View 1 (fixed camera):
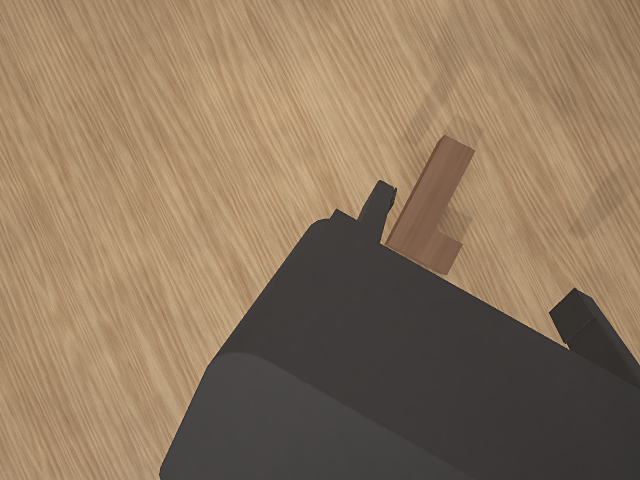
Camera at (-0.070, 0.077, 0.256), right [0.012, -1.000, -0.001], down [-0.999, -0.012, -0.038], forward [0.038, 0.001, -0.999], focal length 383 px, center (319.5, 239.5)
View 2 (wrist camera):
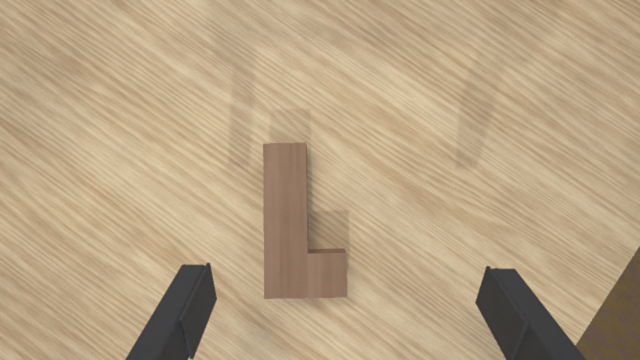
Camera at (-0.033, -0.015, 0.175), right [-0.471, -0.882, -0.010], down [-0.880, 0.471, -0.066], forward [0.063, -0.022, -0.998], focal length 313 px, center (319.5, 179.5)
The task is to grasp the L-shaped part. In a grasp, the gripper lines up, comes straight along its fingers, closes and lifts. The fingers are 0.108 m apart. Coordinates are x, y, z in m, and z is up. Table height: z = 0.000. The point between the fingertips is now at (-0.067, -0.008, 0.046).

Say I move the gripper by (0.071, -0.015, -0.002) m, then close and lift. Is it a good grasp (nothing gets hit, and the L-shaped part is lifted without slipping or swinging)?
No.

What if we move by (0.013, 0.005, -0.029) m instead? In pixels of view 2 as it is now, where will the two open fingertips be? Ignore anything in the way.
(213, 246) and (429, 249)

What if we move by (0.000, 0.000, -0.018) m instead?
(227, 270) and (460, 273)
